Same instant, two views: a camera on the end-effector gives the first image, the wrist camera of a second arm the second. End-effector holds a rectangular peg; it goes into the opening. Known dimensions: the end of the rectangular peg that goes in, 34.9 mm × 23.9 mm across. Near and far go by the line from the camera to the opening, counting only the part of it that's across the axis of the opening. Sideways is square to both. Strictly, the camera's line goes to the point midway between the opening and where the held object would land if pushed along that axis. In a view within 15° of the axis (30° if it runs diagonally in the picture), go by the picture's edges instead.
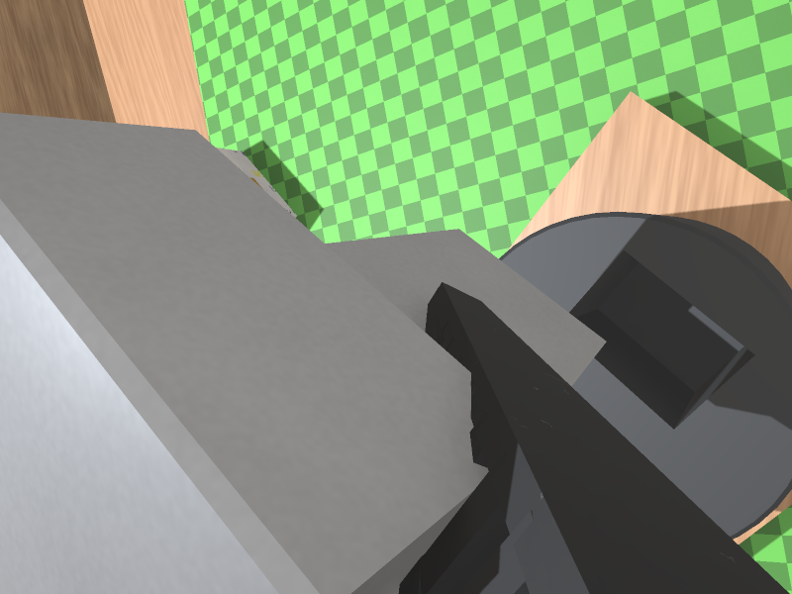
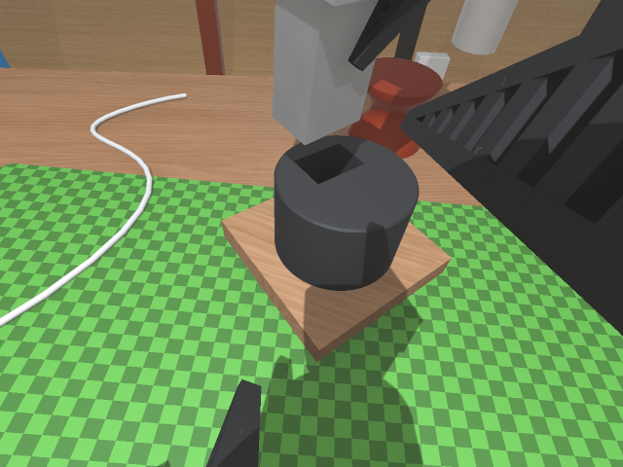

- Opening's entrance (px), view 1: (648, 339)
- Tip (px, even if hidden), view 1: (498, 329)
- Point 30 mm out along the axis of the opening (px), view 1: (618, 363)
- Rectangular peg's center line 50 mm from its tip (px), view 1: (327, 402)
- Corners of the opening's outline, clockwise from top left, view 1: (623, 249), (755, 355), (673, 429), (557, 325)
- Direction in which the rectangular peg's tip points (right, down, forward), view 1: [0.58, -0.14, 0.80]
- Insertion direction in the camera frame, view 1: [0.54, -0.09, 0.84]
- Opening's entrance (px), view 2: (329, 162)
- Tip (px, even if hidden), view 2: (316, 120)
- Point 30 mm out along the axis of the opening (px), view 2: (335, 117)
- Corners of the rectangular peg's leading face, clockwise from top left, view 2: (275, 119), (326, 99), (355, 121), (304, 145)
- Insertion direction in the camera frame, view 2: [-0.07, 0.65, 0.76]
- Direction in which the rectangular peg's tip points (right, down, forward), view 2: [-0.11, 0.60, 0.79]
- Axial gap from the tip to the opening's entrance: 38.6 mm
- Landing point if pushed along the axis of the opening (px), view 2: (310, 182)
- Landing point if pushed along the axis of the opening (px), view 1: (560, 308)
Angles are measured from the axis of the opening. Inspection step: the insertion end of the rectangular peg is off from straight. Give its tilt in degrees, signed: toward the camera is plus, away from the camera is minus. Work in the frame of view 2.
-3°
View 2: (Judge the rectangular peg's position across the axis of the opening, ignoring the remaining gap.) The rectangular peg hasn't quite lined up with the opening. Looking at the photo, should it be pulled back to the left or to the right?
It should be pulled back to the right.
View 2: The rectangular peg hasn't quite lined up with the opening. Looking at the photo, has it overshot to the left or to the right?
It has overshot to the left.
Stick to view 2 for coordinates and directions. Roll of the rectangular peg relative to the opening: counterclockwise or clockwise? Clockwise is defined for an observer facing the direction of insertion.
Counterclockwise
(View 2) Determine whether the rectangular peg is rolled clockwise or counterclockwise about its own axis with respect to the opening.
Counterclockwise
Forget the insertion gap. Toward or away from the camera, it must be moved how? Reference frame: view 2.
Away from the camera
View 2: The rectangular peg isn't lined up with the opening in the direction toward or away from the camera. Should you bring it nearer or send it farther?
Farther
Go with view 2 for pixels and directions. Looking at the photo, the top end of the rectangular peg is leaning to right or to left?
right
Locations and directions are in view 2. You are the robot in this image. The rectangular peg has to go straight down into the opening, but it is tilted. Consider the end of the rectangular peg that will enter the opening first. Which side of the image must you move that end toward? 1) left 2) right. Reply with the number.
2
